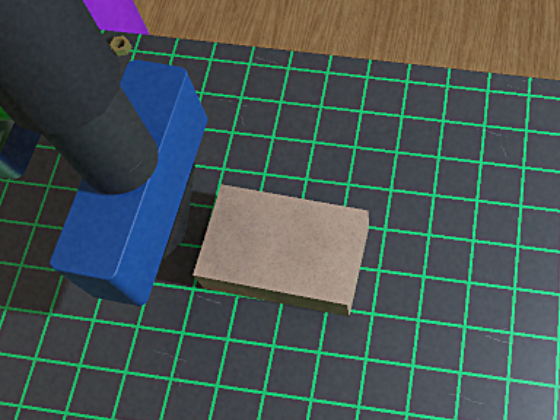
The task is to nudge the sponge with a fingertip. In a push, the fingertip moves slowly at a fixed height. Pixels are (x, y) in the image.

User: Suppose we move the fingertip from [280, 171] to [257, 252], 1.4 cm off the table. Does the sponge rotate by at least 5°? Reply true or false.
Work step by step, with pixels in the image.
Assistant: In the image, it goes mostly down.
The center of mass is at [284, 250].
The push's line passes left of the center of mass.
Pushing down, left of the center of mass, turns it counterclockwise.
Answer: true
